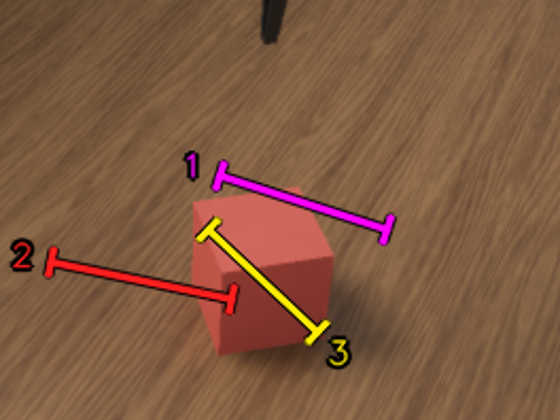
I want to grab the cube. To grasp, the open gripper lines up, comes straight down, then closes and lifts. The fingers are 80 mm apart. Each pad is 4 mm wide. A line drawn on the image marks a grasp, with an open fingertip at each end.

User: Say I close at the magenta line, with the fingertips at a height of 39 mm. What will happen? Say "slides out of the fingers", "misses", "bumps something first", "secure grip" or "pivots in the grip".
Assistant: slides out of the fingers
